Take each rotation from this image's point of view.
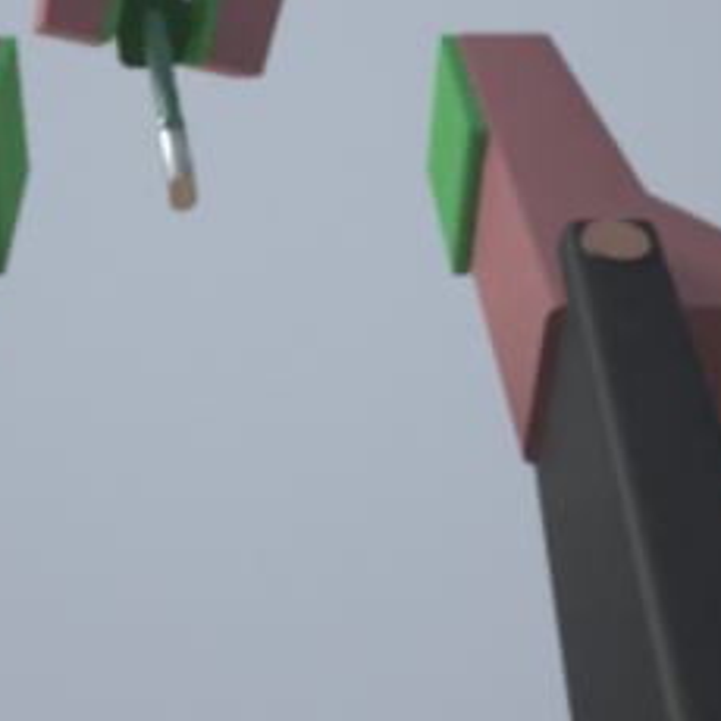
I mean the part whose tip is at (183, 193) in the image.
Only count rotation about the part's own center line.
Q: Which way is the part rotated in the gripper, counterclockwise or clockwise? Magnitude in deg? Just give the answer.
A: 19° counterclockwise
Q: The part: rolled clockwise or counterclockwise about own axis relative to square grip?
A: counterclockwise
